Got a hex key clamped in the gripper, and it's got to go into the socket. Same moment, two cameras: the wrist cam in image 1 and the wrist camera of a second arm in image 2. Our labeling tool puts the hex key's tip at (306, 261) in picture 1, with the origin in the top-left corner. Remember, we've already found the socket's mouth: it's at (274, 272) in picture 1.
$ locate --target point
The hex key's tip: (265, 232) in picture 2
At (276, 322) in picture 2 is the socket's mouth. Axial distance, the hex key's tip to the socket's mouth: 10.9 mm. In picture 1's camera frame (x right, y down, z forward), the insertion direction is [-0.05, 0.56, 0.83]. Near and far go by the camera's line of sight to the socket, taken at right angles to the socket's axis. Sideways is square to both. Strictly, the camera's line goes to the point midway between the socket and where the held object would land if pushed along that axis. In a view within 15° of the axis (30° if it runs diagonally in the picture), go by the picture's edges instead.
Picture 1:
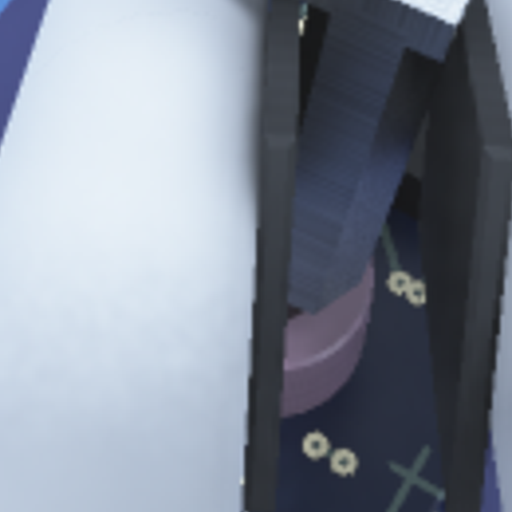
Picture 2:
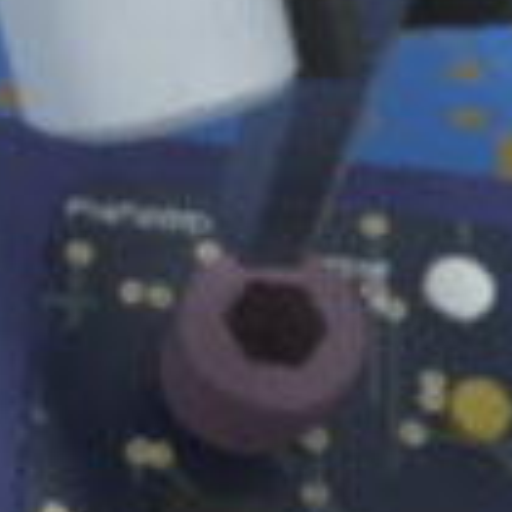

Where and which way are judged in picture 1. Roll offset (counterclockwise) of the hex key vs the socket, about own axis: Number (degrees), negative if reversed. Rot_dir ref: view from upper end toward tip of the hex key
7
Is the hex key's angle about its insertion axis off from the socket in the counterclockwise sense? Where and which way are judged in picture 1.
Yes.
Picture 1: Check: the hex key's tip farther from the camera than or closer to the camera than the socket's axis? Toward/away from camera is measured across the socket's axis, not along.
closer
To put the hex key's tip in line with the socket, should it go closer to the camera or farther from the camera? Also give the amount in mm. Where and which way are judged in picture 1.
farther, 3.5 mm
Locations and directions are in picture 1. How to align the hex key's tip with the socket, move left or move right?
left
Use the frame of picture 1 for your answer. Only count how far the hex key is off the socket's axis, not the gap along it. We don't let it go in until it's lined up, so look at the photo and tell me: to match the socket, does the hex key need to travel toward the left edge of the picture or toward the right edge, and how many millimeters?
Toward the left edge, 2.3 mm
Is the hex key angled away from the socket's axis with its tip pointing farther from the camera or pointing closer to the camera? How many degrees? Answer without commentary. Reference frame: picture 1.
farther, 2°
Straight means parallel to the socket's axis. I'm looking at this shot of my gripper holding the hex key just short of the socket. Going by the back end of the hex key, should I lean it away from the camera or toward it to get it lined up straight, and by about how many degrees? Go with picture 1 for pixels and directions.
Away from the camera, 2°
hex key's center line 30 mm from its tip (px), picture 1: (362, 79)
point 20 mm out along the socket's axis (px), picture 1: (283, 157)
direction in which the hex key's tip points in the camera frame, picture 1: [-0.11, 0.52, 0.85]
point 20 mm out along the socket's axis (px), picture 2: (345, 203)
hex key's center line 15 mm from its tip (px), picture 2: (300, 124)
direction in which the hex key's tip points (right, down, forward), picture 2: [0.06, 0.44, 0.90]
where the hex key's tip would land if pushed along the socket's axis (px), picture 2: (234, 293)
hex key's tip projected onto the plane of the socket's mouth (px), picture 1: (300, 317)
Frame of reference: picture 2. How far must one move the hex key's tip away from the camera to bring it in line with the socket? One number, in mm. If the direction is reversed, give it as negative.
-0.6
